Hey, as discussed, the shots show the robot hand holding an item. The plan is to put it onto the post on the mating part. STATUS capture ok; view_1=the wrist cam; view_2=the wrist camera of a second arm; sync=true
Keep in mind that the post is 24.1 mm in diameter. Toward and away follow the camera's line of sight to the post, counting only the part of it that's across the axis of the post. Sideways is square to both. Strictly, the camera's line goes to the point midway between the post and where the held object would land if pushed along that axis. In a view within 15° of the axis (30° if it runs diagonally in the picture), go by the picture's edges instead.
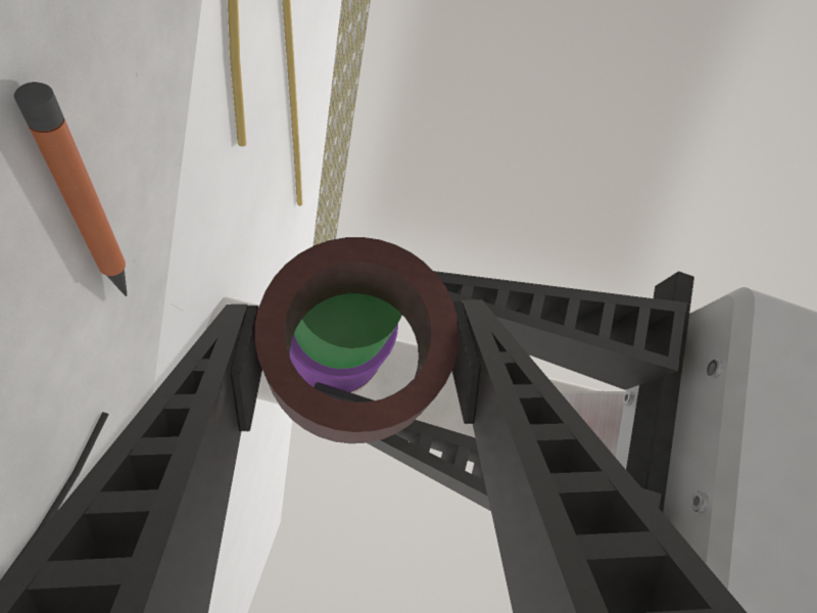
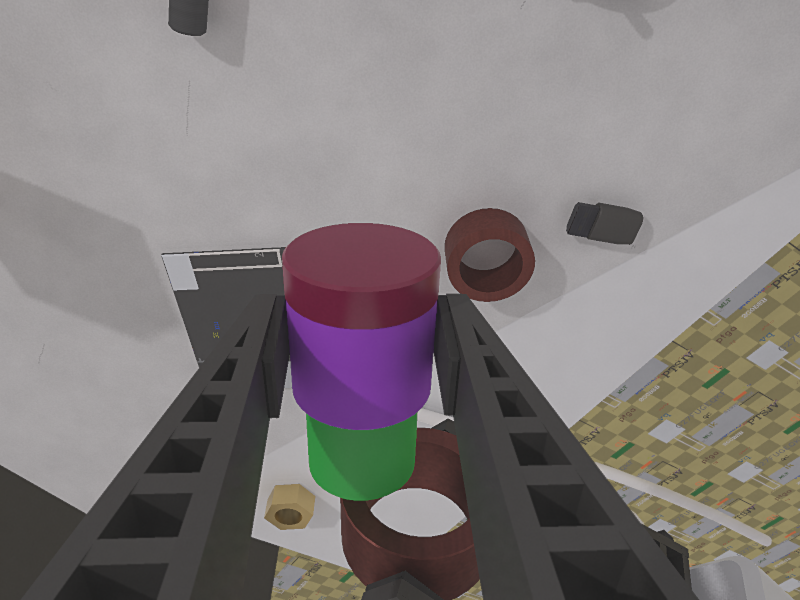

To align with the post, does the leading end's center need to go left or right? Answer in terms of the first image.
Left
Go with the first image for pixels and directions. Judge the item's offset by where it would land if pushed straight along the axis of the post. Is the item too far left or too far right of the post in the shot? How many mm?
Right, 5.7 mm
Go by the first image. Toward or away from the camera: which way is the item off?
Toward the camera
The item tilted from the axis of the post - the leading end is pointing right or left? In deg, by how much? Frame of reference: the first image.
Right, 5°
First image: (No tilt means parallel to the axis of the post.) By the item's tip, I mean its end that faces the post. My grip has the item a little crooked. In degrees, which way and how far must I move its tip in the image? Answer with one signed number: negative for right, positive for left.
5°
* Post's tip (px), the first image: (351, 294)
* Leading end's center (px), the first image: (354, 353)
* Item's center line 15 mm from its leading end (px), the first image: (358, 332)
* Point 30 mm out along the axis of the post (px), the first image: (371, 239)
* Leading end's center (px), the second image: (420, 485)
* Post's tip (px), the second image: (362, 459)
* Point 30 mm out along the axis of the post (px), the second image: (362, 548)
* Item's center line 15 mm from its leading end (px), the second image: (417, 526)
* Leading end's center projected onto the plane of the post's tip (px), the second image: (421, 473)
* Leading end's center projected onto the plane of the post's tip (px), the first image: (352, 357)
